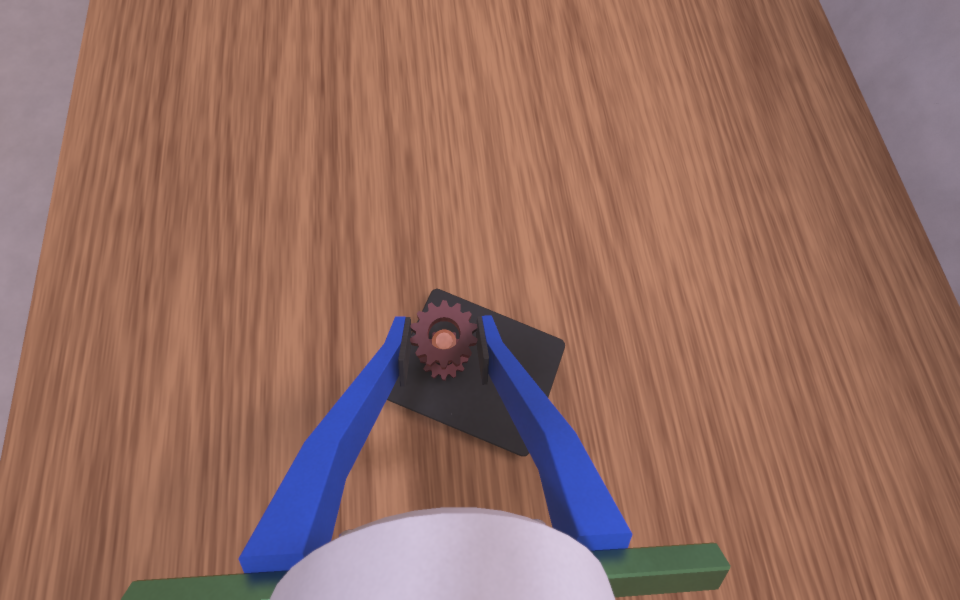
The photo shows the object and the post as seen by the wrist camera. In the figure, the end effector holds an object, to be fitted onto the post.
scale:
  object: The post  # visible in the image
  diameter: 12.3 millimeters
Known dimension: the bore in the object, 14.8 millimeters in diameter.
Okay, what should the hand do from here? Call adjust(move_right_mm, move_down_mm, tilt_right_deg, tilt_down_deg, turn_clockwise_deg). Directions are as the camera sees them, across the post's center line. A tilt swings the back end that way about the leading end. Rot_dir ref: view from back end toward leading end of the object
adjust(0.0, 0.0, 0, 0, 0)
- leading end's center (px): (444, 336)
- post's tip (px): (444, 340)
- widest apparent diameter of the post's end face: 17 px
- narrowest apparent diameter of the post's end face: 16 px
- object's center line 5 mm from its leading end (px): (444, 334)
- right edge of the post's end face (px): (452, 340)
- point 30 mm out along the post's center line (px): (444, 328)
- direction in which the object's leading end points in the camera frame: [-0.09, 0.27, 0.96]
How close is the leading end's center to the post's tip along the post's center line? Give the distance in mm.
Can't tell exactly when looking along the axis: probably 8 to 28 mm. A side view would settle it.
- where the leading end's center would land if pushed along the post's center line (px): (444, 340)
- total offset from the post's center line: 0.0 mm
